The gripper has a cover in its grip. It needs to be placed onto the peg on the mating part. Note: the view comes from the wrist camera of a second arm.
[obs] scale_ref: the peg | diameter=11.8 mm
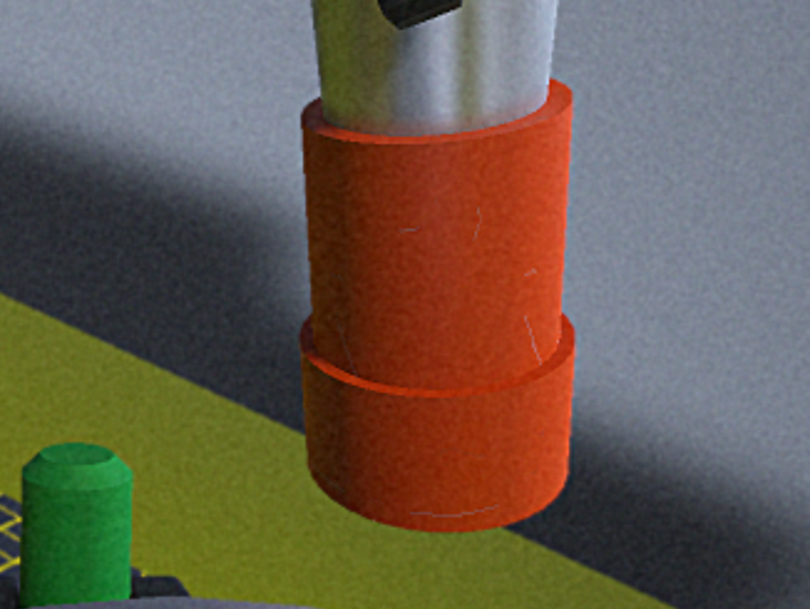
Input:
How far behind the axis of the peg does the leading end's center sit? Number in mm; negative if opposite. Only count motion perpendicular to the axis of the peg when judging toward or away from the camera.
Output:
-5.3
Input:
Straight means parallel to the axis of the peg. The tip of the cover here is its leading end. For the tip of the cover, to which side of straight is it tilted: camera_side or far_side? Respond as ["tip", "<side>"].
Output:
["tip", "far_side"]
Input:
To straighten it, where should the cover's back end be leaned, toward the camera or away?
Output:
It should be leaned away from the camera.
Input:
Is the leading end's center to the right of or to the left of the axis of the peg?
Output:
right
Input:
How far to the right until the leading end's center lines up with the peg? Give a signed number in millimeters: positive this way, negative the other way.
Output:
-34.1
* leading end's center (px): [431, 460]
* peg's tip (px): [76, 453]
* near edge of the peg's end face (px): [70, 464]
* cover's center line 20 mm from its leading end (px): [430, 263]
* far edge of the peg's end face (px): [82, 442]
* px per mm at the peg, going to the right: 9.4
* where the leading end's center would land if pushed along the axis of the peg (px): [428, 495]
